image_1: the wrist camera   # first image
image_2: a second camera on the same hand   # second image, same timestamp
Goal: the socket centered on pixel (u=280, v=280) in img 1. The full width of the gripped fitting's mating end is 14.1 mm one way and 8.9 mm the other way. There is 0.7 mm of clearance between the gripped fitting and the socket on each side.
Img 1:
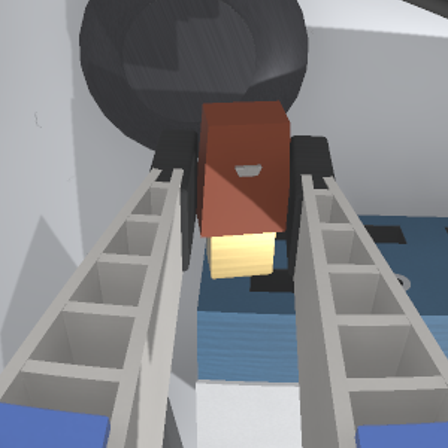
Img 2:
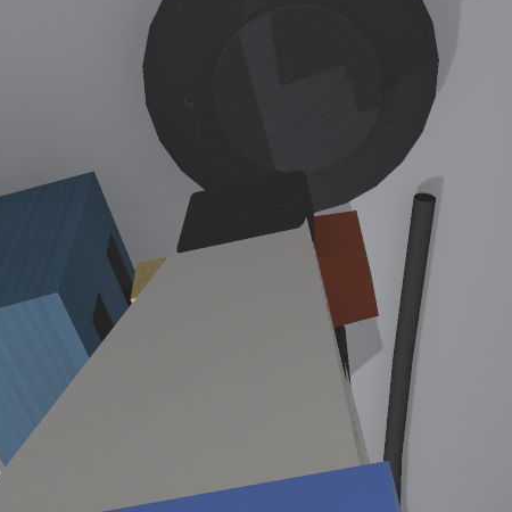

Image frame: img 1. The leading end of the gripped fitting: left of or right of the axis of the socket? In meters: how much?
left, 0.011 m
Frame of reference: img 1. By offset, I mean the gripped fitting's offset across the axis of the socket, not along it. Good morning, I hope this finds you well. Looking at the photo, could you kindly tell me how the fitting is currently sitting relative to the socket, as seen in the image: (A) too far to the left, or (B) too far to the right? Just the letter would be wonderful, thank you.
A
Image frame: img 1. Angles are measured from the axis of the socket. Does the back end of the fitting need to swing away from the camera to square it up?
Yes
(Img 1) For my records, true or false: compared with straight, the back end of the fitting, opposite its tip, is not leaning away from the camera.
True
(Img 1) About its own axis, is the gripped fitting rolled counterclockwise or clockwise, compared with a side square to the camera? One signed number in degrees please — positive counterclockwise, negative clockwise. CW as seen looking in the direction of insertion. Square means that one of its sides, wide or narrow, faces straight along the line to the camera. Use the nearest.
11
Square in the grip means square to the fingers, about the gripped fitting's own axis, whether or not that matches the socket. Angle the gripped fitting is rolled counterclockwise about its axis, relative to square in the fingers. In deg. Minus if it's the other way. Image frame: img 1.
11
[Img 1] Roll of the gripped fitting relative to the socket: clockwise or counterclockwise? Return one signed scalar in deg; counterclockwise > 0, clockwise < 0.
11
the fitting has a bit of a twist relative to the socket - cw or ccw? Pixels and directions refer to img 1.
ccw
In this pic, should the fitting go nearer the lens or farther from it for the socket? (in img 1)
Farther
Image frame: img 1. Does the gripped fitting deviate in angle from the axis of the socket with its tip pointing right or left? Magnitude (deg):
0 deg
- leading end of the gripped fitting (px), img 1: (238, 264)
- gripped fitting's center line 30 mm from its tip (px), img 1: (243, 155)
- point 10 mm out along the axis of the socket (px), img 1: (283, 248)
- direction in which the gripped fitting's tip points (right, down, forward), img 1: [-0.07, 0.87, 0.50]
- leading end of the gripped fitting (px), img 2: (147, 308)
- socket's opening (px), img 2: (110, 337)
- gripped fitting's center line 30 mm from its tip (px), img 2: (312, 275)
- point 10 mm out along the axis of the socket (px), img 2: (159, 324)
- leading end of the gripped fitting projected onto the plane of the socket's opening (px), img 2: (81, 326)
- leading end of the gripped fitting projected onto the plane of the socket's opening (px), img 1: (237, 304)
